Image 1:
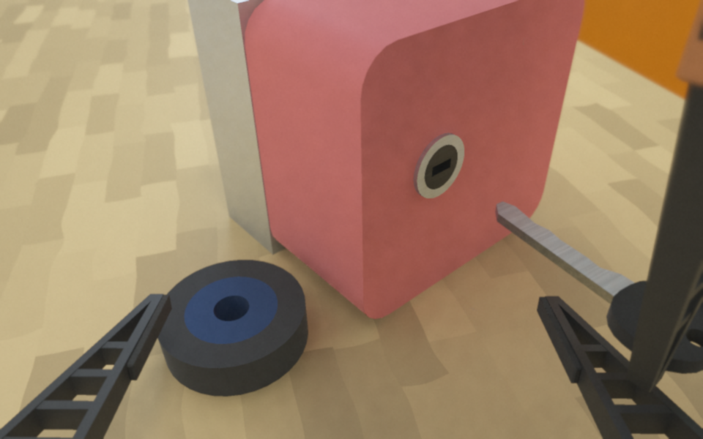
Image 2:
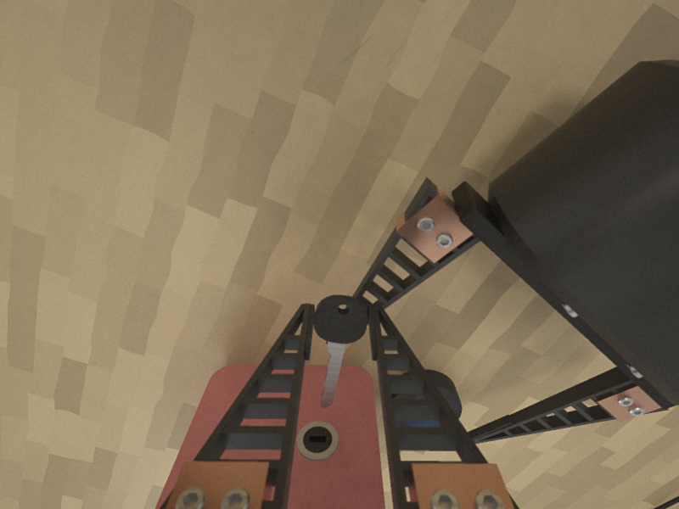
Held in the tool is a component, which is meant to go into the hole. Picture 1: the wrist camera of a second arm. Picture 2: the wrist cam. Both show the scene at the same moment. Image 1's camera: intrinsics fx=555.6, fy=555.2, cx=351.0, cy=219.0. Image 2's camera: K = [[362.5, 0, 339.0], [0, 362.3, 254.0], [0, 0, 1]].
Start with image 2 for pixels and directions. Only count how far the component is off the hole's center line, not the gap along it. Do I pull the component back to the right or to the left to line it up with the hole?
left
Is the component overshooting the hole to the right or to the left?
right
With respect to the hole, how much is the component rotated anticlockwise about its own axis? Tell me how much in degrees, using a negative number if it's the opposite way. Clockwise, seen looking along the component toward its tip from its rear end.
0
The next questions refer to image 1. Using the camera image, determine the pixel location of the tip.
(498, 206)
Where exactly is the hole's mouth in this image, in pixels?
(441, 167)
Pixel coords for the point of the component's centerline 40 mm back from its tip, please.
(653, 314)
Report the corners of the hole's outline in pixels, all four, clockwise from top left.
(432, 167), (451, 157), (450, 167), (431, 176)
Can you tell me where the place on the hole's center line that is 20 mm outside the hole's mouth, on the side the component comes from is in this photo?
(505, 200)
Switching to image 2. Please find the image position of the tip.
(323, 405)
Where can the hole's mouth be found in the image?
(317, 439)
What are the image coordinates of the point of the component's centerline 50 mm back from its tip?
(344, 301)
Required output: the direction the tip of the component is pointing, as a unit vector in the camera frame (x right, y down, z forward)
[-0.16, 0.88, 0.45]
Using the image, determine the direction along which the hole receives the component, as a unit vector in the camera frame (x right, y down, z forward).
[0.00, 0.89, 0.46]
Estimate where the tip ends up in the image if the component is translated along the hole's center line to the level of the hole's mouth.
(324, 439)
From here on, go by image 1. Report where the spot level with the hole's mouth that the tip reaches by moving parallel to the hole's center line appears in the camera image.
(433, 171)
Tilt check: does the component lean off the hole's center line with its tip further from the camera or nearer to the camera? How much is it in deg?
Further, 7 degrees
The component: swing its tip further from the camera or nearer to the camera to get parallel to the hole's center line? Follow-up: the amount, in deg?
Nearer, 7 degrees
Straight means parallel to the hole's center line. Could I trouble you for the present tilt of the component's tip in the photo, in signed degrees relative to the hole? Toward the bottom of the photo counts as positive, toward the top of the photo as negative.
-6°
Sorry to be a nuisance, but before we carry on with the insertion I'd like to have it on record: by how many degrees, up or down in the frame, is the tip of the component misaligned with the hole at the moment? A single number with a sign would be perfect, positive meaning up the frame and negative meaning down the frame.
+6°
